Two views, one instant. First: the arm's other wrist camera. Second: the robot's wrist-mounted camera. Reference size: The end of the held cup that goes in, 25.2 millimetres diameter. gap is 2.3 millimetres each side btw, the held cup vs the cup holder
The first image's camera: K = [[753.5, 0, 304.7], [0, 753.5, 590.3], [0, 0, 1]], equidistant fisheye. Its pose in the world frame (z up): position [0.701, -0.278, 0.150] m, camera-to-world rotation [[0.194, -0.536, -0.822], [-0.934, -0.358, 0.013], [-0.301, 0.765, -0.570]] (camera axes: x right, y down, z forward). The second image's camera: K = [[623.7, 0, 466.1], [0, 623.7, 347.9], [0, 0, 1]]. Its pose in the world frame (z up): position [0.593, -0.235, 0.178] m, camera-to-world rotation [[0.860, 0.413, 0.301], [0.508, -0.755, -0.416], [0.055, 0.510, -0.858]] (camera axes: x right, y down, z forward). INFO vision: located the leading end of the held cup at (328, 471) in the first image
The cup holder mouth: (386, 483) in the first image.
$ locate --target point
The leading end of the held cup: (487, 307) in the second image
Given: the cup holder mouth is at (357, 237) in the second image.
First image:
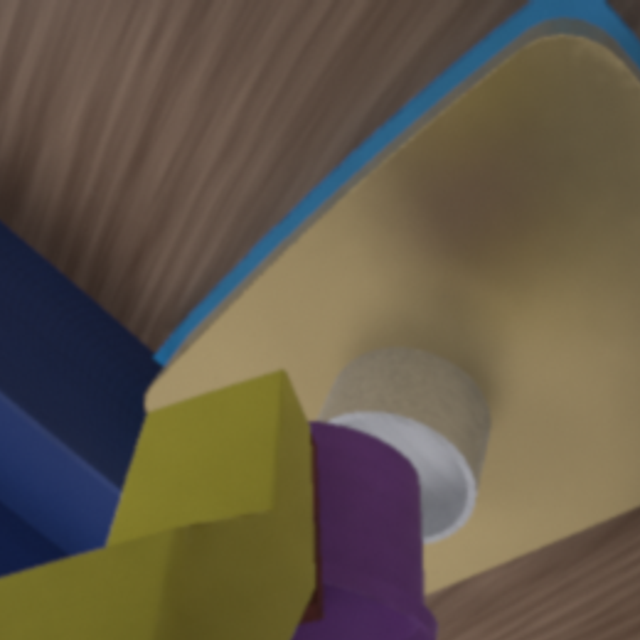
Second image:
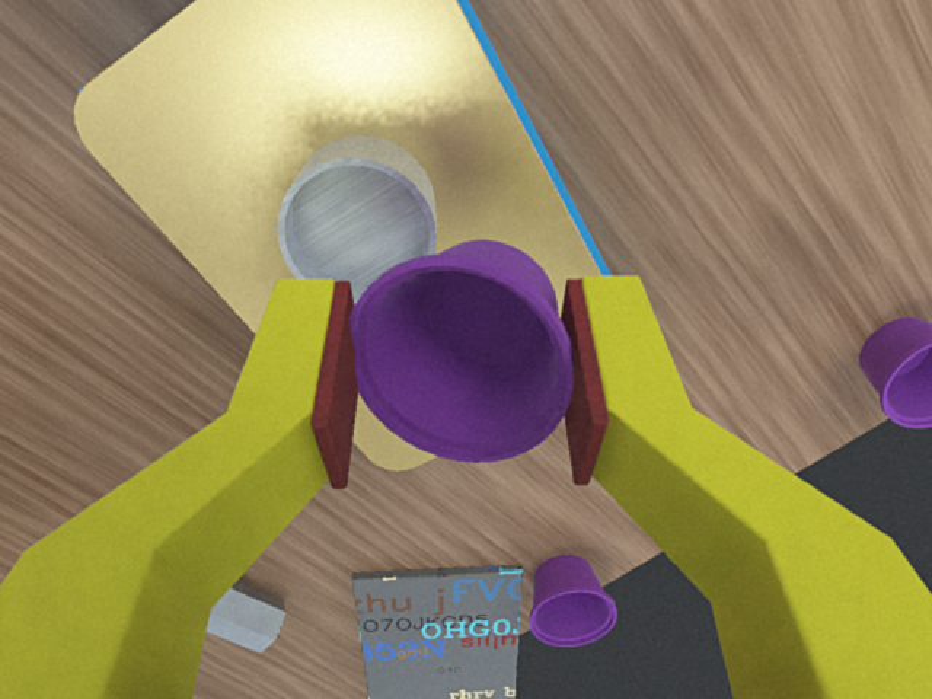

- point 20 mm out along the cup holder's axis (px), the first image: (358, 565)
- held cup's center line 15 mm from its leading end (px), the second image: (466, 347)
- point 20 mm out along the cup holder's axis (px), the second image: (347, 277)
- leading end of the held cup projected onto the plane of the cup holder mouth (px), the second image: (477, 253)
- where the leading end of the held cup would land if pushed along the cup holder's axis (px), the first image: (372, 367)
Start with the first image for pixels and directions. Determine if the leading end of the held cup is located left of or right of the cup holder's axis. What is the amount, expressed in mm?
9 mm left
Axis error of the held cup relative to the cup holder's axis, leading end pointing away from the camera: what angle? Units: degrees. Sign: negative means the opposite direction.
-16
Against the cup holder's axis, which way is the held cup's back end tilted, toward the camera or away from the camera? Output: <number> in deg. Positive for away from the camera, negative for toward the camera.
16
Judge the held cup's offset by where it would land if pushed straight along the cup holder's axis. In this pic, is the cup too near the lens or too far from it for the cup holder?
Too near
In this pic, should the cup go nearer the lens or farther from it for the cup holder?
Farther
